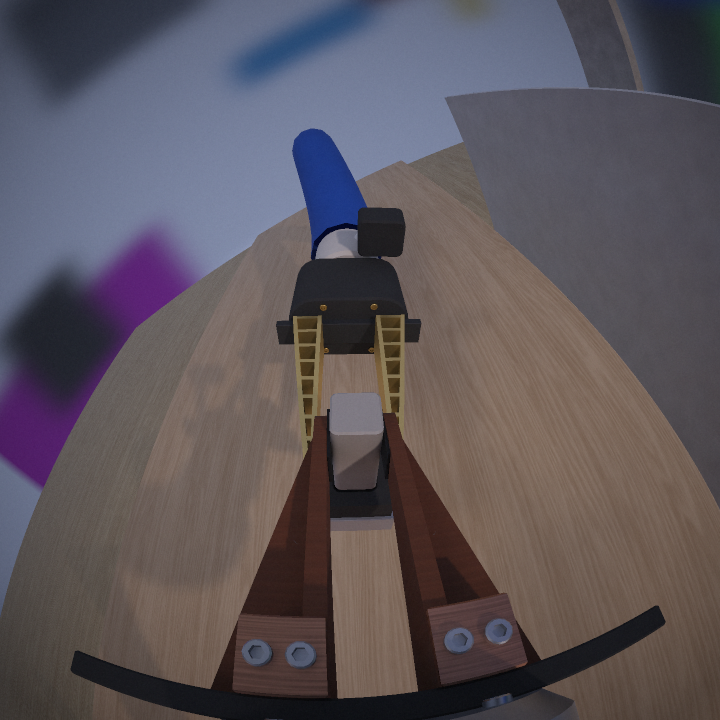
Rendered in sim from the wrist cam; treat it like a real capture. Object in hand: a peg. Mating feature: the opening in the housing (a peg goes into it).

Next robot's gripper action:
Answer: It's lined up and straight, so push it straight in.

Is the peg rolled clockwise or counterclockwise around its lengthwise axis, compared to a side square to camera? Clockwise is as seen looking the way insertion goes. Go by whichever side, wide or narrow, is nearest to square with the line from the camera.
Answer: Counterclockwise
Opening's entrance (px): x=354, y=472
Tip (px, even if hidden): x=354, y=472
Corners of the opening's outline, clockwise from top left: x=333, y=455, x=374, y=454, x=376, y=490, x=333, y=491
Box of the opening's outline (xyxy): [333, 454, 376, 491]
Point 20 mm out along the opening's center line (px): x=355, y=447
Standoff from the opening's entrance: 0.8 mm
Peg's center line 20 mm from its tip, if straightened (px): x=355, y=447
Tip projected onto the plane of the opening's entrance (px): x=354, y=472
